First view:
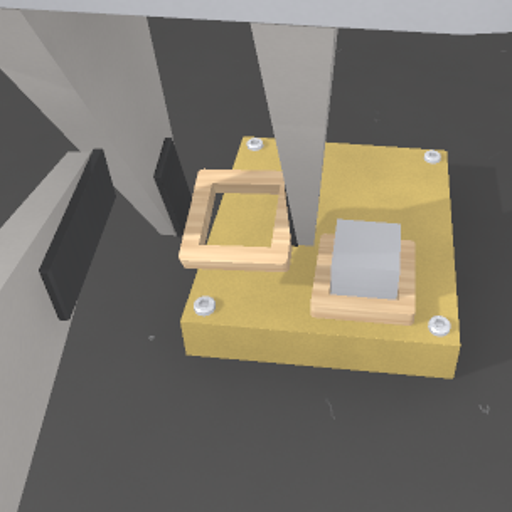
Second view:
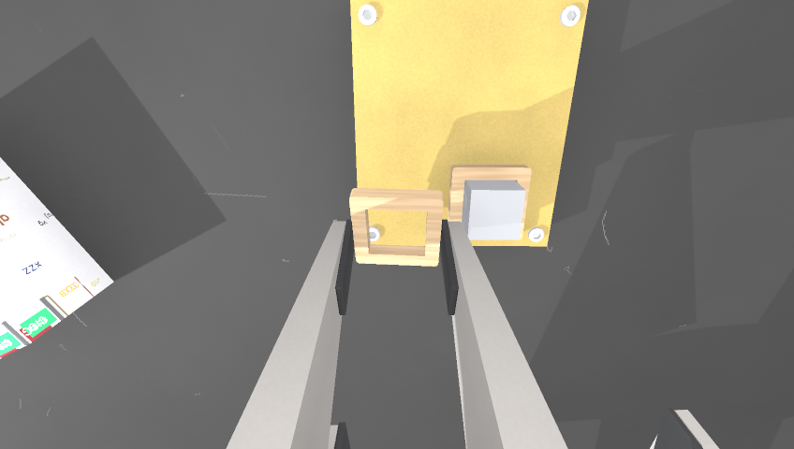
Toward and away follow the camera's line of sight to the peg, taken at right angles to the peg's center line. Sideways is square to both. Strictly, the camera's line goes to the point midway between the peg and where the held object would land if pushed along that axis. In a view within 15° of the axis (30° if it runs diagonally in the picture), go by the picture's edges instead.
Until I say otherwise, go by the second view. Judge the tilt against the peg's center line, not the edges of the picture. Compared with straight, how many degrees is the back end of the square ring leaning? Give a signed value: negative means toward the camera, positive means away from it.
+15°
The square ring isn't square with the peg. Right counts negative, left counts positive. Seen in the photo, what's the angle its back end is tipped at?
10°
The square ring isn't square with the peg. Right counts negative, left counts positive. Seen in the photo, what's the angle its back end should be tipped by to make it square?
-10°
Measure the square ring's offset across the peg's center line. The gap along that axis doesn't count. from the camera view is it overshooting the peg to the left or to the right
to the left
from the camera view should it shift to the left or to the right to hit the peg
to the right
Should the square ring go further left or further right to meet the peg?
right
